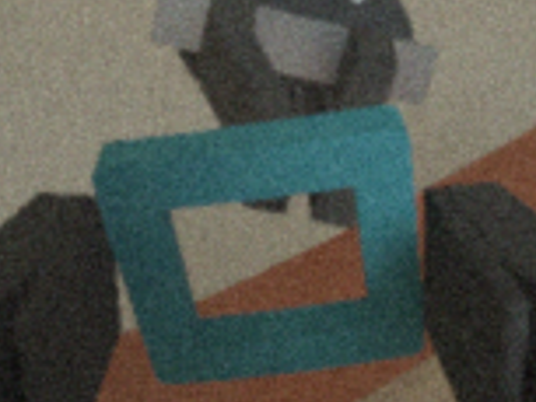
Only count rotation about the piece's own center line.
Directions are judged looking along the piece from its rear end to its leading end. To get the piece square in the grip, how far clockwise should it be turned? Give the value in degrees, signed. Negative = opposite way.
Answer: +7
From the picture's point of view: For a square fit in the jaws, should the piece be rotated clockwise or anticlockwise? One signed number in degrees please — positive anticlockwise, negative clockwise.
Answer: -7
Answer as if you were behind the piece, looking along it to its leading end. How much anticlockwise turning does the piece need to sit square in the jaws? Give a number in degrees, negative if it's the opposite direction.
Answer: -7
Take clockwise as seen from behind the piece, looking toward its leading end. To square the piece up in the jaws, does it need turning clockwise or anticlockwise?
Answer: clockwise
